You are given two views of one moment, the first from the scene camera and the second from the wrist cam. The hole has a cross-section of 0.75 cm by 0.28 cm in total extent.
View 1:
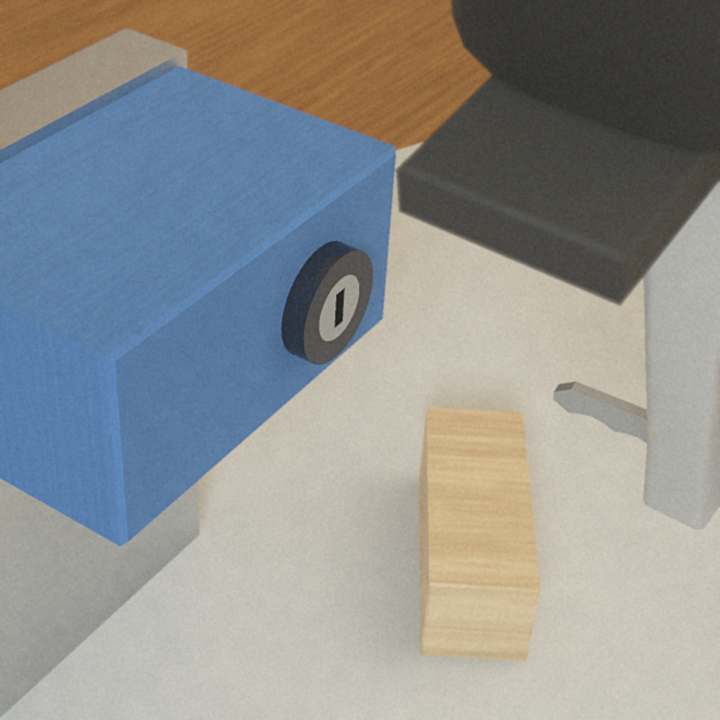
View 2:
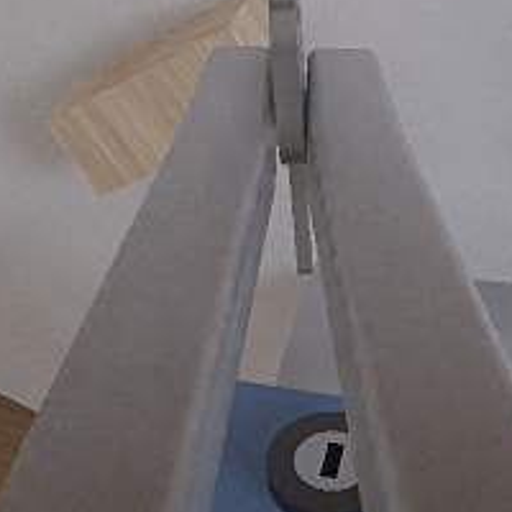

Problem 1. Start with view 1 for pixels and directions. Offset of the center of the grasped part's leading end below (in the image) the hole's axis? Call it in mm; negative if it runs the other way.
-1.7

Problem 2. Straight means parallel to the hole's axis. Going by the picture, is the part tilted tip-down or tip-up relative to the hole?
tip-down

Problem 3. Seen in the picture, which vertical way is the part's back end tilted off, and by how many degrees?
Up, 2°

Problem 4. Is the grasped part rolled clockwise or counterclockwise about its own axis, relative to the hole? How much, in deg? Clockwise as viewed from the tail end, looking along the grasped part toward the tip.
Counterclockwise, 12°

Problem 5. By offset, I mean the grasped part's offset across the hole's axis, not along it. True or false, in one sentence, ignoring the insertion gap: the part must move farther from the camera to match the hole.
False, it must not move farther from the camera.

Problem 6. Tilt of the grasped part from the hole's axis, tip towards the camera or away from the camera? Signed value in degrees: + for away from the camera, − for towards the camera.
-2
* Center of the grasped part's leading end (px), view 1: (555, 391)
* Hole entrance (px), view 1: (339, 308)
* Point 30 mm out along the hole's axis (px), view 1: (484, 371)
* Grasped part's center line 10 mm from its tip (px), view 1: (610, 413)
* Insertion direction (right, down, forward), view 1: [-0.83, -0.38, 0.41]
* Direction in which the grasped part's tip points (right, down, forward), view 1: [-0.86, -0.36, 0.38]
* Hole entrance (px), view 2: (332, 460)
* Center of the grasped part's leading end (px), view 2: (305, 269)
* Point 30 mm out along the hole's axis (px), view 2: (331, 337)
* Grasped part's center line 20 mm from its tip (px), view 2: (296, 151)
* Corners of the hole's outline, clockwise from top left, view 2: (328, 442), (344, 444), (336, 478), (319, 476)
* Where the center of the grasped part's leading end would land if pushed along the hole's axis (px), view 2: (310, 452)
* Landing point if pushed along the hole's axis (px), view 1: (350, 302)

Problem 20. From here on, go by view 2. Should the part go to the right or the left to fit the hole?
It should go to the right.

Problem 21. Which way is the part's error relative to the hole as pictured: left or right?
Left

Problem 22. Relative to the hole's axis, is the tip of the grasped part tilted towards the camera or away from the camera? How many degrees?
Towards, 1°
